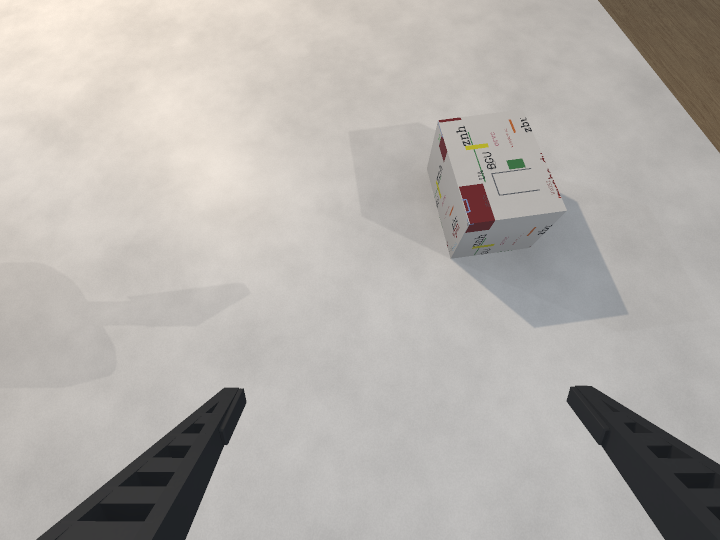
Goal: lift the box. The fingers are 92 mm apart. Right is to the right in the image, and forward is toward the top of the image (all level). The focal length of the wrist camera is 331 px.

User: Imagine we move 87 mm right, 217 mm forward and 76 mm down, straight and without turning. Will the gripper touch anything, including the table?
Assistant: No.
